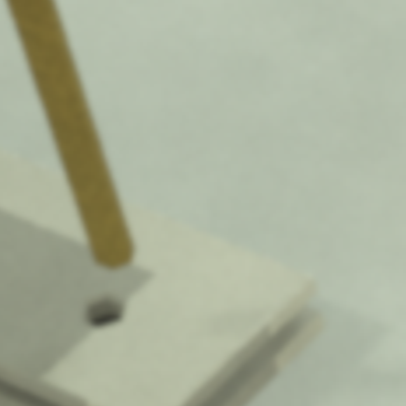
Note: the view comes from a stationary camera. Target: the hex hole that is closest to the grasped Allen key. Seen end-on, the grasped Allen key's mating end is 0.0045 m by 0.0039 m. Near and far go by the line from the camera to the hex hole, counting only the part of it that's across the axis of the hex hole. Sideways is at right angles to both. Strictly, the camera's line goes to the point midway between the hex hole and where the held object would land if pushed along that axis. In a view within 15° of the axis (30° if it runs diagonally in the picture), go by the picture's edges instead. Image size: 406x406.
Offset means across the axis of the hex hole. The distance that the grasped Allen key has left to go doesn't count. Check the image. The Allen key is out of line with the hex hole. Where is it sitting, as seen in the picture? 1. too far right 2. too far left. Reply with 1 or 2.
1
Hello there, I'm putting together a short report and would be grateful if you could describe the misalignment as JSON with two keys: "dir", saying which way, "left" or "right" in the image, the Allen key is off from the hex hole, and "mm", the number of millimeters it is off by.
{"dir": "right", "mm": 3}
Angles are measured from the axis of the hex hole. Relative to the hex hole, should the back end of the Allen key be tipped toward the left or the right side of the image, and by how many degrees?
Toward the right side, 3 degrees
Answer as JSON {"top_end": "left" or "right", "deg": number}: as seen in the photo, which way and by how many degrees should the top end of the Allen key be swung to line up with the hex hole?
{"top_end": "right", "deg": 3}
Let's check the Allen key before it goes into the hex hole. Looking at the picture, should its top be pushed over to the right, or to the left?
Right
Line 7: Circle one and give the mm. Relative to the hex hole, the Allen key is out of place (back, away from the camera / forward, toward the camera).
Forward, toward the camera, 3 mm
